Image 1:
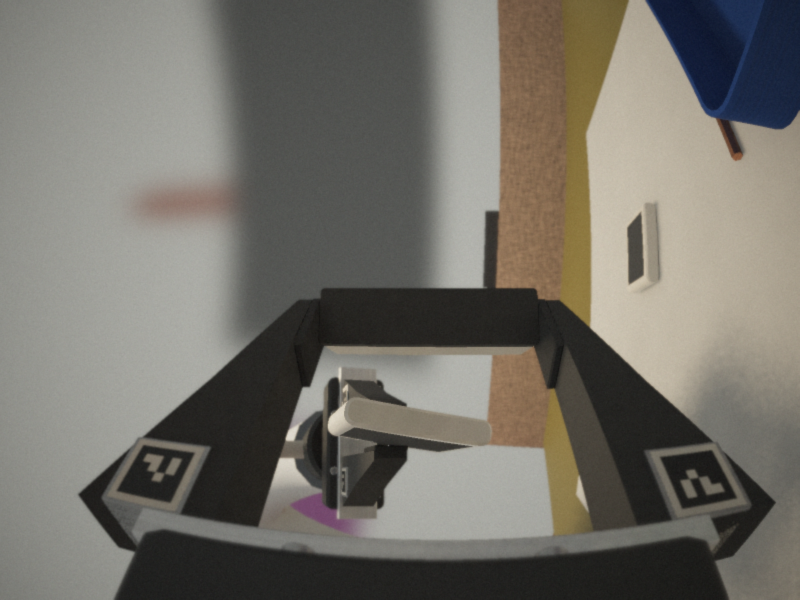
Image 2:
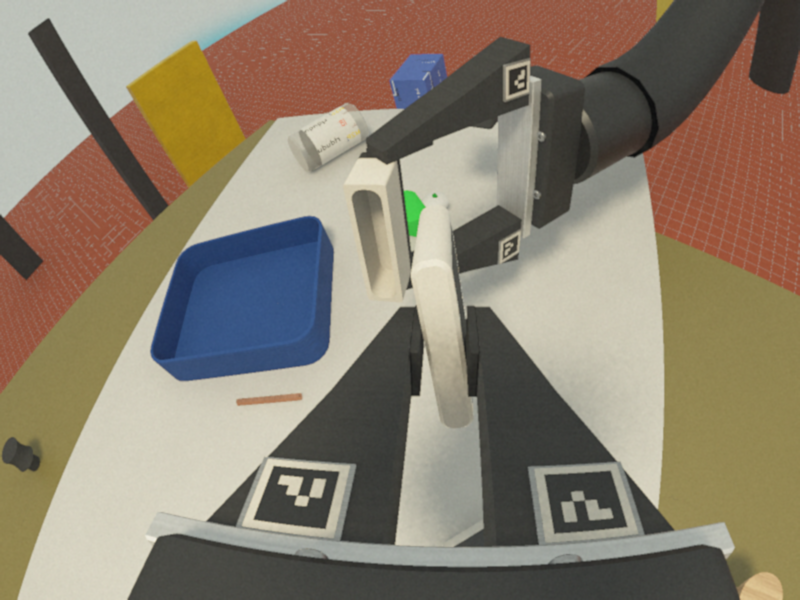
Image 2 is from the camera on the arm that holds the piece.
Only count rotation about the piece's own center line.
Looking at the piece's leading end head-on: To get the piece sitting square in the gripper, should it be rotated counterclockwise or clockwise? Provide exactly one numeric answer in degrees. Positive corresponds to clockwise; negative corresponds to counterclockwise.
-9
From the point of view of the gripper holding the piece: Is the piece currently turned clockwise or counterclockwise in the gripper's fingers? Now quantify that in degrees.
Counterclockwise, 9 deg
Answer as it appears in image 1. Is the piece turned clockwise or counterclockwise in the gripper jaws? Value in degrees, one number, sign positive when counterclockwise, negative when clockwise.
-9
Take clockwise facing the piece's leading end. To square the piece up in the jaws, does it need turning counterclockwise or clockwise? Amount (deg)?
Counterclockwise, 9 deg
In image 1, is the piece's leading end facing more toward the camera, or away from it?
Toward
